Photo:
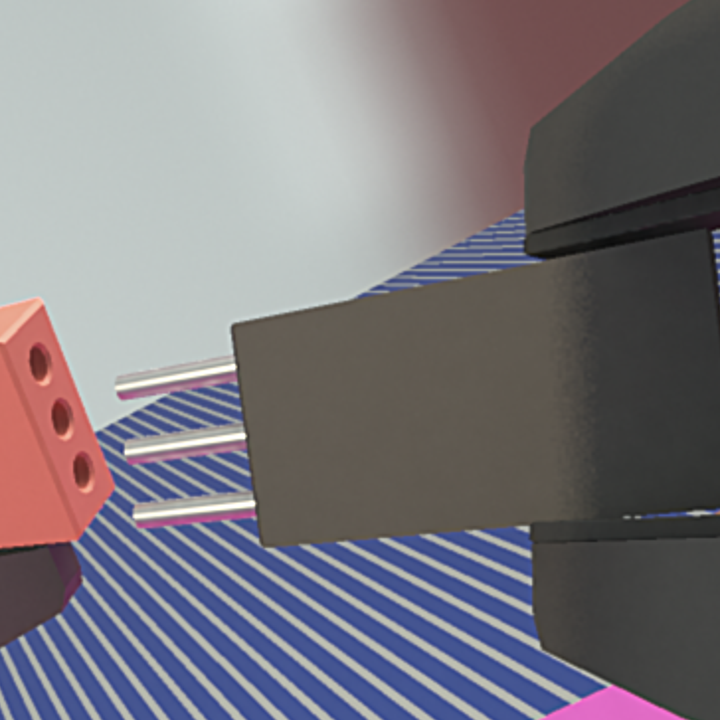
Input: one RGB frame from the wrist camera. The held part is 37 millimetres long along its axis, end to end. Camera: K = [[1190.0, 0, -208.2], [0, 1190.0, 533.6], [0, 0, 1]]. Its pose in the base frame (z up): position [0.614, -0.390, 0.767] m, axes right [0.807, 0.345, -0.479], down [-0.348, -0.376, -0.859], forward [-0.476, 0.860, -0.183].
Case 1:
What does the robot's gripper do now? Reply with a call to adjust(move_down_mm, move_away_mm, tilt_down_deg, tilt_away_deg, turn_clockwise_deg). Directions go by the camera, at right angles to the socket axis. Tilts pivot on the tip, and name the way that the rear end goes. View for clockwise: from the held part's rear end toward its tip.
adjust(-3.5, 0.3, 0, -6, -25)
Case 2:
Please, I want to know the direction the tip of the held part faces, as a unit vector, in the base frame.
[-0.96, 0.21, 0.18]
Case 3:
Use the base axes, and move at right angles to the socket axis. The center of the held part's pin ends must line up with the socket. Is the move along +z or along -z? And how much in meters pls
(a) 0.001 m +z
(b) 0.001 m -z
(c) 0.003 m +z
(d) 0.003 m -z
c
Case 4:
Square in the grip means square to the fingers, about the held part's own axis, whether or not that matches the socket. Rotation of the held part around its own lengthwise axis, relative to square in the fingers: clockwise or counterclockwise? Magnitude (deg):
10° counterclockwise
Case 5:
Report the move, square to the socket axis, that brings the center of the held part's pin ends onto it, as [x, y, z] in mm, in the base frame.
[0.9, 1.2, 3.1]
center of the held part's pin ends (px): [129, 452]
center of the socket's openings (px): [63, 418]
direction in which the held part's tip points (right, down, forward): [-0.79, 0.10, 0.61]
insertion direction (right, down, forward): [-0.72, 0.09, 0.68]
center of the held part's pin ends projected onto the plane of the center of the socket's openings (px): [67, 461]
